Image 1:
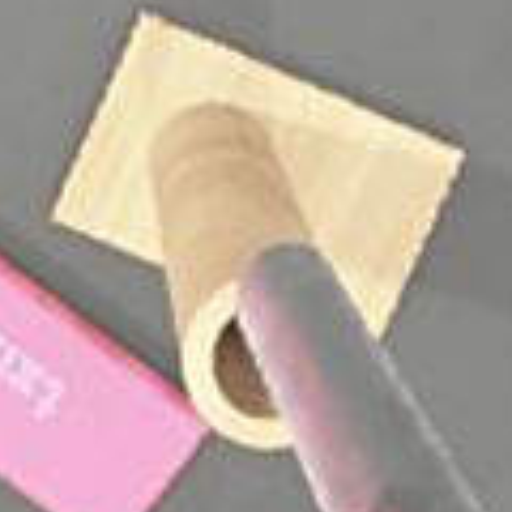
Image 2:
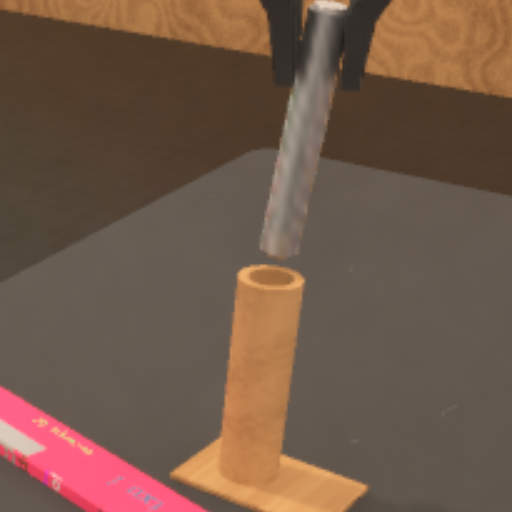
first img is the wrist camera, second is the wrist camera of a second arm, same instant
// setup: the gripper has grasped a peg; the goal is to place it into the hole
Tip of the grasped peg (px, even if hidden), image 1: (284, 290)
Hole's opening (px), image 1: (271, 360)
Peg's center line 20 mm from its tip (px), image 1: (349, 413)
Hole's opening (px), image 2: (271, 277)
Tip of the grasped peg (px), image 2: (277, 253)
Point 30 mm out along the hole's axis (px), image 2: (286, 145)
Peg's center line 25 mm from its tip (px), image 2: (300, 147)
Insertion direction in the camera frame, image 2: [-0.05, 0.85, 0.52]
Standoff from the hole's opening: 3.3 mm
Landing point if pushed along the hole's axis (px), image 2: (276, 266)
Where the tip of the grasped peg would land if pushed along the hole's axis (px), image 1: (279, 275)
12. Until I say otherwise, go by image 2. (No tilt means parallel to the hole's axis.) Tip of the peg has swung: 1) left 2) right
1
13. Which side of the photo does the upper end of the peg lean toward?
The right.
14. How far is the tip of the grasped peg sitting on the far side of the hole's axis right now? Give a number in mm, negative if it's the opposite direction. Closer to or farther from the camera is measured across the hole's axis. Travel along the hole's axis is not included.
7.3
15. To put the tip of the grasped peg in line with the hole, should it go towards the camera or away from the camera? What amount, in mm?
7.3 mm towards
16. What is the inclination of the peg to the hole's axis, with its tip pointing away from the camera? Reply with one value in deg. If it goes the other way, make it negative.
2
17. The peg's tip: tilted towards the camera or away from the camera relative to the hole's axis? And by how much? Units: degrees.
2° away
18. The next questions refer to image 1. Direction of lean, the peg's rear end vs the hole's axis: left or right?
Right
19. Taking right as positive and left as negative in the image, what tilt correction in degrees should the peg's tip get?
4°
